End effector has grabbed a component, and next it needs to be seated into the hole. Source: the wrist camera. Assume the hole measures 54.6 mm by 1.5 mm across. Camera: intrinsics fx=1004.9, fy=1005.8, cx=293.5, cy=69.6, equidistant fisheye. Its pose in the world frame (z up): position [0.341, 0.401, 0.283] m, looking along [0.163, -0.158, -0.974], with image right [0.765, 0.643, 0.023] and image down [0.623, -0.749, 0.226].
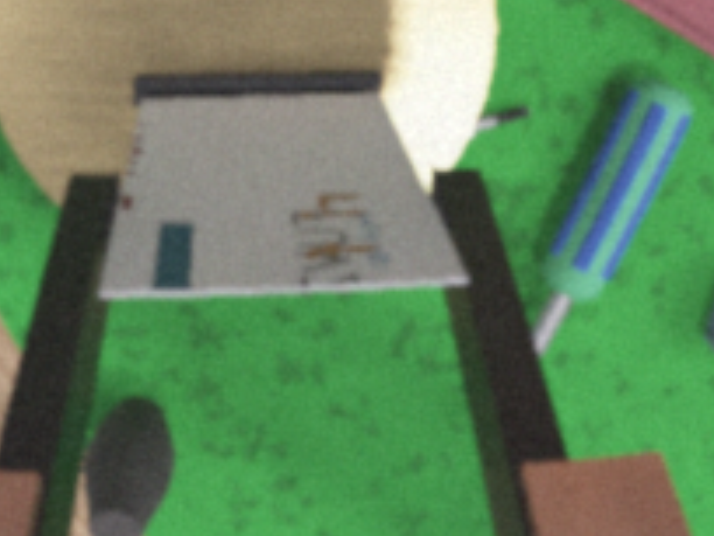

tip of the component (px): (262, 98)
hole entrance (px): (257, 92)
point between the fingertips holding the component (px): (275, 201)
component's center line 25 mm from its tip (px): (267, 138)
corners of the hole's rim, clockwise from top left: (147, 91), (367, 87), (367, 93), (148, 97)
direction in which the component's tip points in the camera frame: [-0.07, -0.30, 0.95]
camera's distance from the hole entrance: 24.1 cm
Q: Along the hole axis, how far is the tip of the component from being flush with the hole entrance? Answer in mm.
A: Unclear from nearly end-on: roughly 7 to 32 mm. A look from the side would help.
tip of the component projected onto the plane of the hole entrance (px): (262, 81)
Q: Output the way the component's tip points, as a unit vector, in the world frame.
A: [-0.08, 0.03, -1.00]
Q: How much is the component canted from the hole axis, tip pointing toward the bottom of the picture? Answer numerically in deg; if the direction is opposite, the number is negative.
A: -4
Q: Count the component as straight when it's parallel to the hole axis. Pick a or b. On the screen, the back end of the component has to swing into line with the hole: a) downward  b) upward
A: b
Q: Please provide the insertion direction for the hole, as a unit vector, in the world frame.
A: [0.00, 0.00, -1.00]
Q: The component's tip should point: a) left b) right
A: b
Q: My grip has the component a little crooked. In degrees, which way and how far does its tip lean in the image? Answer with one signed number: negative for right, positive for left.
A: 3°
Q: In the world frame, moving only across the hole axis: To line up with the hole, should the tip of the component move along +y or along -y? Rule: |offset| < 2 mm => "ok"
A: -y
